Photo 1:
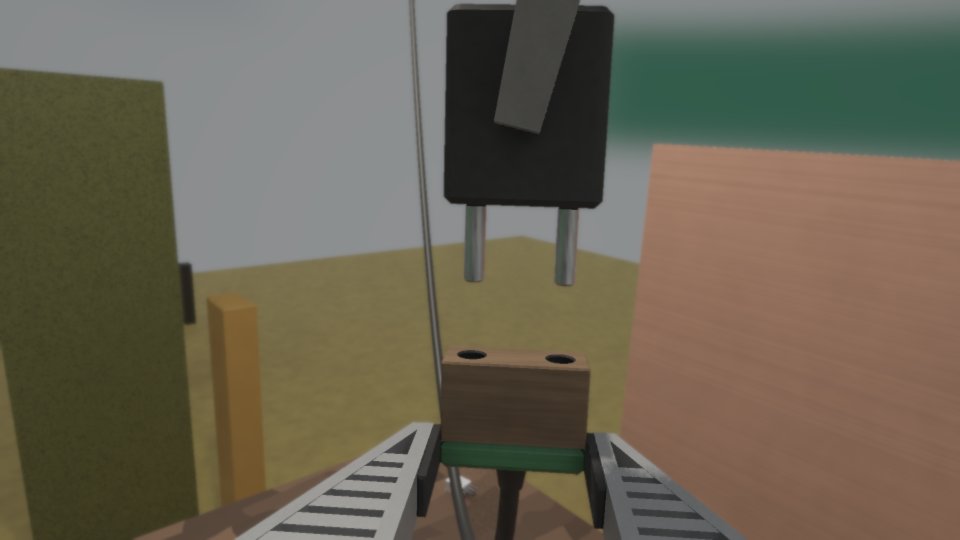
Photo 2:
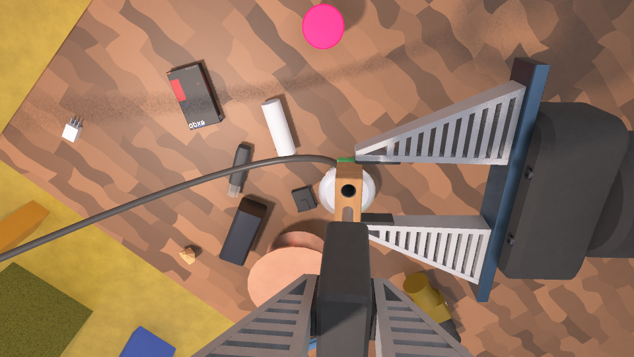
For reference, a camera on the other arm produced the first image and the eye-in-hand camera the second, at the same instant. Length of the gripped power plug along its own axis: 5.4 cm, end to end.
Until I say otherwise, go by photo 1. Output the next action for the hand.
It's lined up and straight, so guide it straight in.
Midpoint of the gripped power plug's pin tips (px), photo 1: (518, 283)
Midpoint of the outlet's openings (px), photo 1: (515, 356)
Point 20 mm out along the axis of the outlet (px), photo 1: (519, 264)
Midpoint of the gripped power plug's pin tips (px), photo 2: (346, 230)
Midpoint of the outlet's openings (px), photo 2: (347, 210)
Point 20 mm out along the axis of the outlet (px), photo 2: (346, 236)
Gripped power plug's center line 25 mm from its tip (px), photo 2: (345, 272)
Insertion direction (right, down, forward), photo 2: [0.08, -0.44, 0.89]
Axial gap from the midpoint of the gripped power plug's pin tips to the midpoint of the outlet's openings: 16 mm
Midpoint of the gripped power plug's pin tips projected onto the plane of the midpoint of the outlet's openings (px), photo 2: (347, 210)
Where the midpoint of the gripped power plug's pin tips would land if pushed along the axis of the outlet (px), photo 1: (515, 356)
